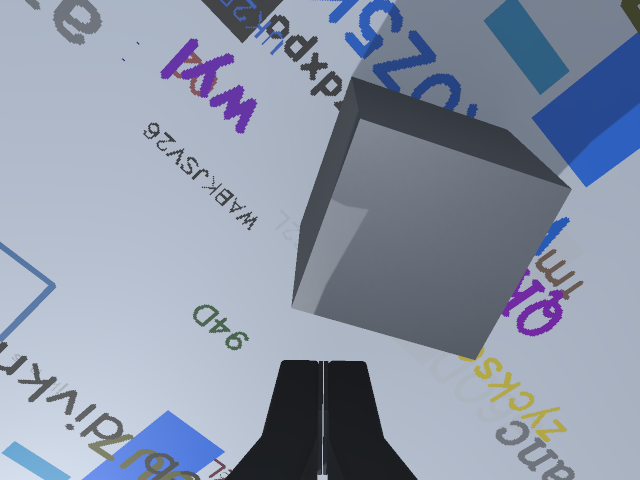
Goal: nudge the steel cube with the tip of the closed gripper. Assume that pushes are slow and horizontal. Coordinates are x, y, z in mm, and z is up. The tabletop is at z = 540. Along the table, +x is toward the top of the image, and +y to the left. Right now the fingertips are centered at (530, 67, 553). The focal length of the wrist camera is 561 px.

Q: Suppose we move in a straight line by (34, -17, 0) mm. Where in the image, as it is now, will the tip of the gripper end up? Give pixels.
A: (408, 258)

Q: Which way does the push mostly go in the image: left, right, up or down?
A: up

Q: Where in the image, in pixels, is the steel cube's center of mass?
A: (409, 210)

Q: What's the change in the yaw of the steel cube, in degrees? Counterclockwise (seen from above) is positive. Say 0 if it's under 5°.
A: 18
